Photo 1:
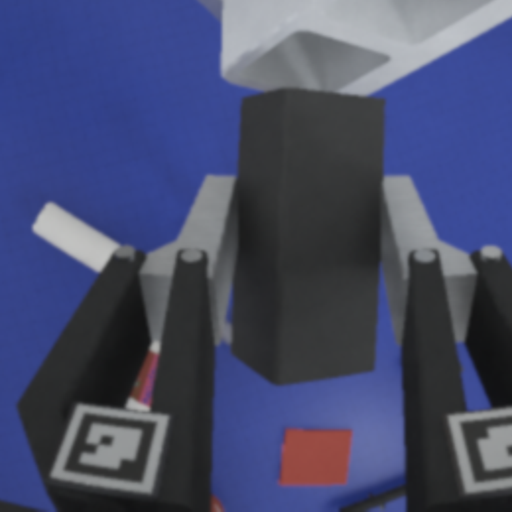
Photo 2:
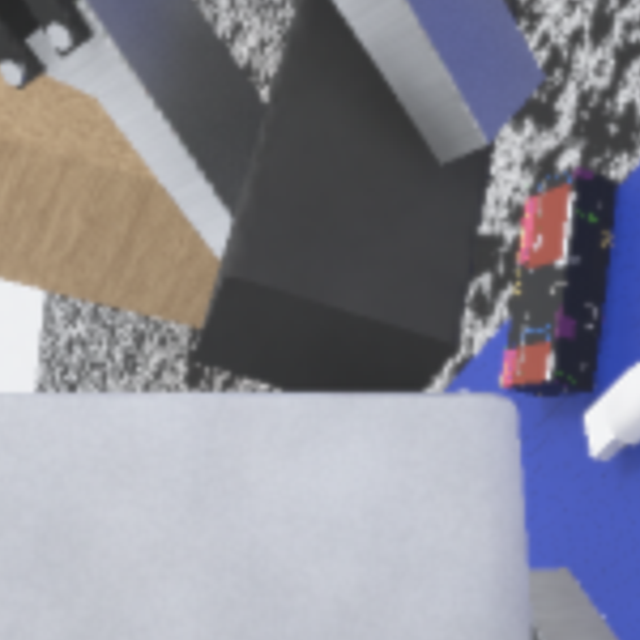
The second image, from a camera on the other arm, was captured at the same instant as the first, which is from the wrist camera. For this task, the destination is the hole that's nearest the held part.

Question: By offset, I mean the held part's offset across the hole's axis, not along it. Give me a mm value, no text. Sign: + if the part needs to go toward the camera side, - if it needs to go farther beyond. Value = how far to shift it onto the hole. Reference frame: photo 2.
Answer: -2.3

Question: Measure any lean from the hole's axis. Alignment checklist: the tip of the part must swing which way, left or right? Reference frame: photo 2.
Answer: right

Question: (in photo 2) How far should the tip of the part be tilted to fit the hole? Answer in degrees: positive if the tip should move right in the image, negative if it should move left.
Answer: +14.8°

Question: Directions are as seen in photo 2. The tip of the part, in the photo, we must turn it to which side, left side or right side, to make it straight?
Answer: right

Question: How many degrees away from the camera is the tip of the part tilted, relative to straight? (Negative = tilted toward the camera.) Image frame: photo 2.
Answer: -6.8°

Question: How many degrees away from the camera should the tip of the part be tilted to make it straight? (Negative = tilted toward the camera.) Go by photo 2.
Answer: 6.8°

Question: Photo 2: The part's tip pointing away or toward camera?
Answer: toward
